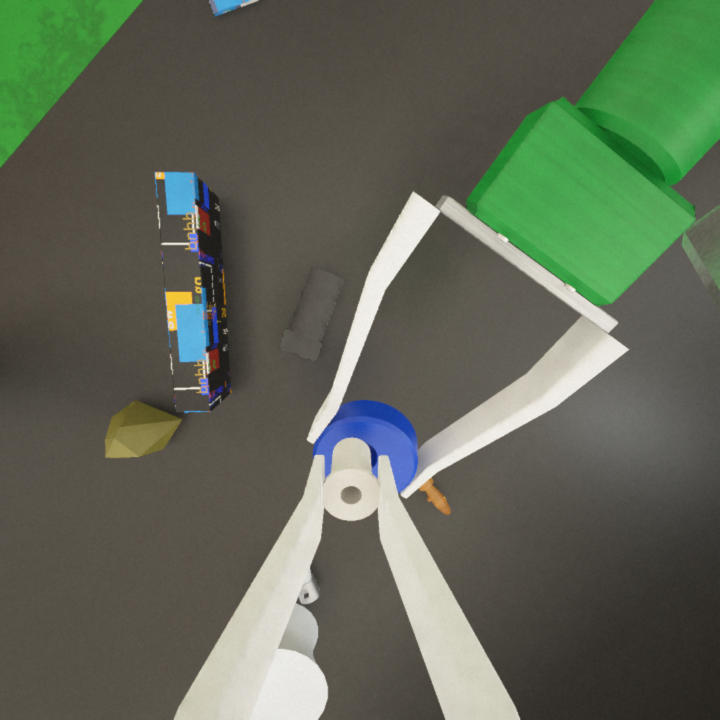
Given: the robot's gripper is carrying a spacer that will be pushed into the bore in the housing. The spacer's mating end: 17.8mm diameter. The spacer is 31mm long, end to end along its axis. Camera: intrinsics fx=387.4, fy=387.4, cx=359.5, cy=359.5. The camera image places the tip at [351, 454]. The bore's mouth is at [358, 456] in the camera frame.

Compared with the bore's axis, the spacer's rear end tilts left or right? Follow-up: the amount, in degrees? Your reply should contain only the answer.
Right, 6°
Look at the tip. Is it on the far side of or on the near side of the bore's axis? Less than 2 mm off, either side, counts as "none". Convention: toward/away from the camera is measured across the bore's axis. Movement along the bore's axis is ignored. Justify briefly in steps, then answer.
Tip at [351, 454], bore at [358, 456]
Gap along the axis ≈ 10.9 mm
Pushed straight in, it lands at [354, 440]
Its miss has a component of 15.1 px to the near side
Scale that way ≈ 1.58 px/mm
Offset = 15.1 / 1.58 = 9.6 mm
=> Near side
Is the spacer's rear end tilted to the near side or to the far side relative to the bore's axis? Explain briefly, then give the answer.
If it were straight, the spacer would be seen about 40° from end-on
It's seen about 31° from end-on
Its rear end leans 40 - 31 = 9° to the near side, so its tip points to the far side
=> Near side
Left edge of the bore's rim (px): [338, 452]
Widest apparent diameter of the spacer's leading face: 37 px
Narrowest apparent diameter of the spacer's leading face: 33 px
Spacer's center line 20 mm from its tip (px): [351, 479]
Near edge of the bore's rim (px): [361, 441]
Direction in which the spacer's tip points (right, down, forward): [-0.01, -0.29, 0.96]
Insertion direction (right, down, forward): [0.11, -0.43, 0.90]
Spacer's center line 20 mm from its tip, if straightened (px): [345, 484]
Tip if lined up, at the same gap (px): [355, 471]
